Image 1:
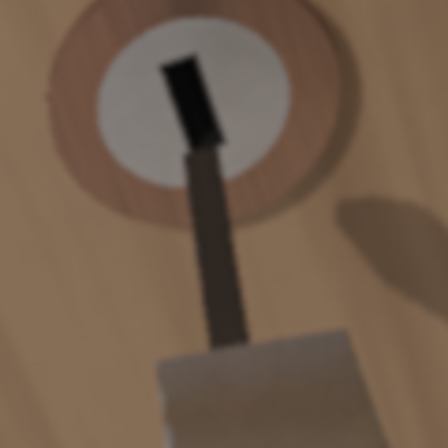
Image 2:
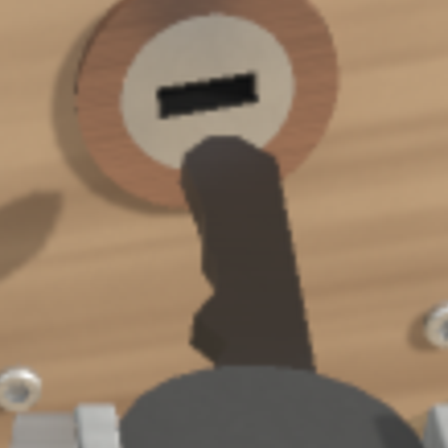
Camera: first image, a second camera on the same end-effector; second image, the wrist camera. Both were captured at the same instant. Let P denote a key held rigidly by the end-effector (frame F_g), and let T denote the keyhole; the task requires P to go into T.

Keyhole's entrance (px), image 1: (193, 105)
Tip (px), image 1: (201, 170)
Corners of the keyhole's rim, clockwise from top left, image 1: (157, 65), (196, 51), (227, 143), (190, 156)
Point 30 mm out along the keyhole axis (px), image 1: (226, 364)
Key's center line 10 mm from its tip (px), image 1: (215, 260)
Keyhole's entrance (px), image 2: (207, 95)
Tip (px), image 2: (221, 149)
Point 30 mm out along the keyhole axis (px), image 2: (261, 310)
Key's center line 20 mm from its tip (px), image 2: (243, 301)
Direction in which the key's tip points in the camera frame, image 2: [0.06, -0.66, 0.75]
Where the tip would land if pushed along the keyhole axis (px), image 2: (207, 95)
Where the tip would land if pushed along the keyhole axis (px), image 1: (193, 104)
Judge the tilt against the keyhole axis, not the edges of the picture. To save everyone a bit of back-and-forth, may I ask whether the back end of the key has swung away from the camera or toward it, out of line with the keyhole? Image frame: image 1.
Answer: Away
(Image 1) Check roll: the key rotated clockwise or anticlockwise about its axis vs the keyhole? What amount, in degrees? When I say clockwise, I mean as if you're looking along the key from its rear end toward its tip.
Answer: 11 degrees clockwise
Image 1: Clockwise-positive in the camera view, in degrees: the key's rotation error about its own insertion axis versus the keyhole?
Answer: 11°
